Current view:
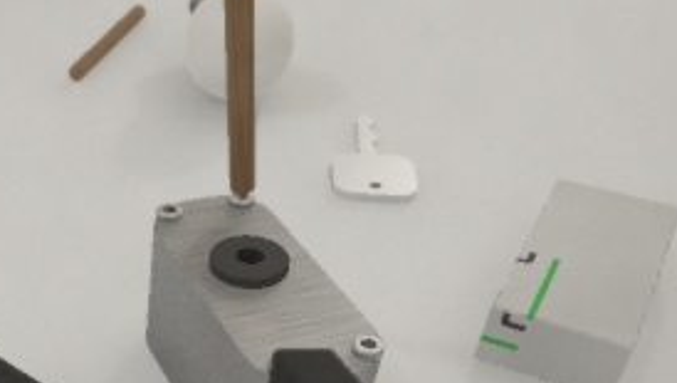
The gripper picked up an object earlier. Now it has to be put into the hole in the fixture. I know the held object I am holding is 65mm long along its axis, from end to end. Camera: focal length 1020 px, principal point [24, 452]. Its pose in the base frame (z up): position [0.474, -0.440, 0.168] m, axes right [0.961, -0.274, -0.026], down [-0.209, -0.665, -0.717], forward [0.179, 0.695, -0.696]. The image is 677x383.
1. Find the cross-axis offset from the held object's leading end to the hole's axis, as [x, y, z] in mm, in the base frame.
[-8.5, -23.3, 0.0]
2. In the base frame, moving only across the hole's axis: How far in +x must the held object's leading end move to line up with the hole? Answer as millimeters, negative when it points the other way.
-8.5
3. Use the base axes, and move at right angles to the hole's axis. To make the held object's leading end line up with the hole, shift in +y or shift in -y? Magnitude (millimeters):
-y, 23.3 mm
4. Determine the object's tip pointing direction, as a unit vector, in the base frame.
[0.17, 0.05, -0.98]
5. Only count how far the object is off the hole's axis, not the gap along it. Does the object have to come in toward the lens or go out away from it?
in
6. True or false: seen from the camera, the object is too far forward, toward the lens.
False
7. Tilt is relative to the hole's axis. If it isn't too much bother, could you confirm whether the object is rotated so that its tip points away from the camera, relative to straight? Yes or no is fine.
Yes
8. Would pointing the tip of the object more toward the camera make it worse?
No
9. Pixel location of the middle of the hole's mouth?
[249, 255]
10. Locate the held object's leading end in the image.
[242, 188]
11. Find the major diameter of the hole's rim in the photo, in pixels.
29 px
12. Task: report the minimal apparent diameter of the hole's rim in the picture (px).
16 px
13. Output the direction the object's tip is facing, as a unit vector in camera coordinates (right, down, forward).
[0.17, 0.64, 0.75]
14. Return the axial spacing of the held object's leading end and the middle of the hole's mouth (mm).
2.8 mm
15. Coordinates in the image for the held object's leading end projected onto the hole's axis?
[251, 245]
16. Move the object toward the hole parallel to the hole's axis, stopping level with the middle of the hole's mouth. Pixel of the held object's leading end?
[241, 198]
